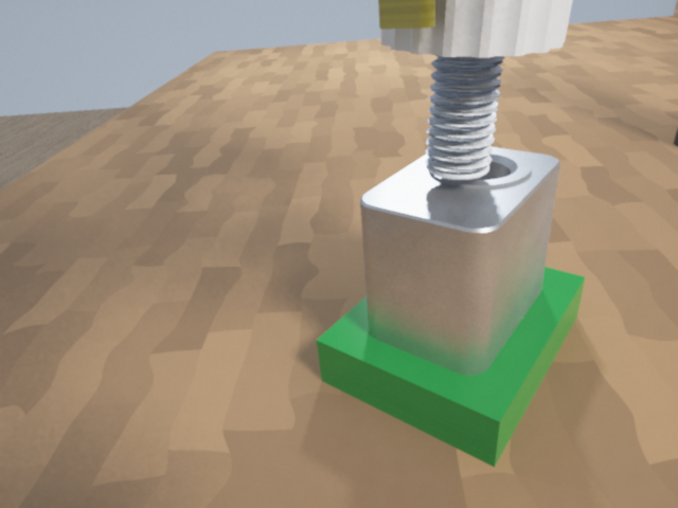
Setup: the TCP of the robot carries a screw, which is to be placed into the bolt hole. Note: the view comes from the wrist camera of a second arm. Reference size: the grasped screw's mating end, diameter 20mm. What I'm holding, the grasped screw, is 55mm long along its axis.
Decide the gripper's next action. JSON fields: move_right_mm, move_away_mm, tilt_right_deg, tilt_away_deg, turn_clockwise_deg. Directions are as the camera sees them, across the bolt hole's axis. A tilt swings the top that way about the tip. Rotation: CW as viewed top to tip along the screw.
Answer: {"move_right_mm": 6.6, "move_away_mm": 11.5, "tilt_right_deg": -3, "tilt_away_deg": 0, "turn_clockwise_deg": 0}
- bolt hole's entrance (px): (478, 165)
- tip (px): (457, 168)
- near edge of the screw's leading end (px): (455, 179)
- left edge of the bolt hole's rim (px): (446, 165)
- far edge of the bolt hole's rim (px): (478, 154)
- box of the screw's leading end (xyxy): [427, 157, 487, 180]
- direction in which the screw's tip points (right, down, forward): [0.03, 0.85, 0.53]
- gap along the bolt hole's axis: 3.4 mm
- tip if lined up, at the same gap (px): (479, 155)
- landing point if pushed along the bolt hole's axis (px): (456, 178)
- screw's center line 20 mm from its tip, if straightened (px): (459, 102)
